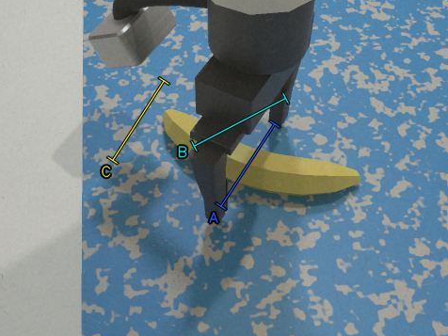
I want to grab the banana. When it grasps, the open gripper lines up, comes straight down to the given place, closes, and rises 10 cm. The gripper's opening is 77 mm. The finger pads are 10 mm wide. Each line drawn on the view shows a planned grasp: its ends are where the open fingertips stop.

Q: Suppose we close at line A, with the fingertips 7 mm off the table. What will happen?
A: It's held firmly, and lifts cleanly.
